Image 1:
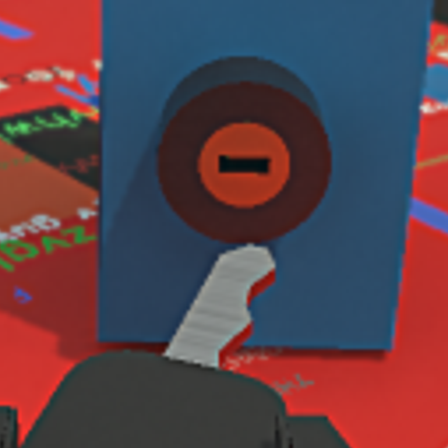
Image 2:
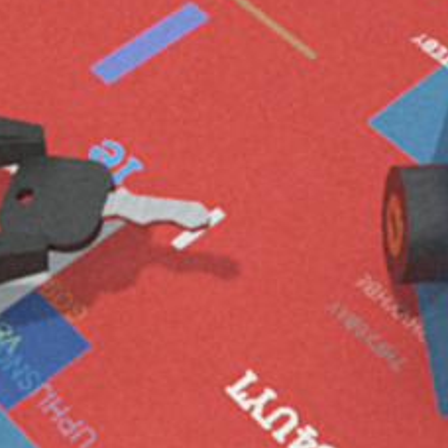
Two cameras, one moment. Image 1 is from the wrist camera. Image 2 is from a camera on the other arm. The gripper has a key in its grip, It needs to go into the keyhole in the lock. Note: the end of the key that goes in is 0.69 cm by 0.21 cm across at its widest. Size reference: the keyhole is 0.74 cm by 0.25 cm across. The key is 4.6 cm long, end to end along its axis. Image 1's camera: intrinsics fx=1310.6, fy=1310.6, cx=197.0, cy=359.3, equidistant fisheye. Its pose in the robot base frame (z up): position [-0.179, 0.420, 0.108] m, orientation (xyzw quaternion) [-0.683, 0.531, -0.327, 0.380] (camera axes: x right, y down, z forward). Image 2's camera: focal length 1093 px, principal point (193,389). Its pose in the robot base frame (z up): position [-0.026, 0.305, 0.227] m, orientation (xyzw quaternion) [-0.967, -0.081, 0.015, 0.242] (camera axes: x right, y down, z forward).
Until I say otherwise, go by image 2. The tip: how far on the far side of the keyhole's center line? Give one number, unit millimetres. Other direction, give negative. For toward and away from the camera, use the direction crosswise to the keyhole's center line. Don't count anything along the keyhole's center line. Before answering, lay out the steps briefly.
Image 2: tip at (209,221), keyhole at (394,225)
Image 1: tip at (257,254), keyhole at (244,164)
Let g be the gap along the axis, d the offset away from image 2's camera, and s the offset downward in image 2
s ≈ -2.6 mm
In image 2 it looks 37.5 mm out along the axis: 0.97 g + 0.22 d = 37.5
In image 1 it looks 0.5 mm across the axis (right is positive): -0.71 d + 0.71 s = 0.5
Solving: g = 39.4 mm, d = -3.3 mm
Final answer: -3.3

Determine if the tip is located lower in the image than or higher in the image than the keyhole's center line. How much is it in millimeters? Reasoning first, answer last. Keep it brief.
Tip at (209,221), keyhole at (394,225)
Gap along the axis ≈ 39.2 mm
Pushed straight in, it lands at (397,212)
Its miss has a component of 12.8 px up in the image
Scale that way ≈ 4.83 px/mm
Offset = 12.8 / 4.83 = 2.7 mm
Final answer: higher, 2.7 mm

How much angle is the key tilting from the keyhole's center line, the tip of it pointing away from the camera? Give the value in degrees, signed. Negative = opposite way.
-19

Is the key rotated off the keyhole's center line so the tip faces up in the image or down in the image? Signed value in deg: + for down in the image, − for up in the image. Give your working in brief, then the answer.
Tip at (209,221)
30 mm back along its center line: (74,205)
If it were straight, that would be at (63,227)
The difference has a component of 22.8 px up in the image
At about 4.84 px/mm, that's 22.8 / 4.84 = 4.7 mm
Its rear end leans asin(4.7 / 30) = 9° that way, so its tip points down in the image
Final answer: 9
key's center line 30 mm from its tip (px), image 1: (170,418)
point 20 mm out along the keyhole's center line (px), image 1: (250,221)
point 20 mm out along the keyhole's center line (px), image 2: (300,229)
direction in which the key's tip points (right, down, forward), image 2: [0.95, 0.15, -0.26]
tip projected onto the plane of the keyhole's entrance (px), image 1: (245,137)
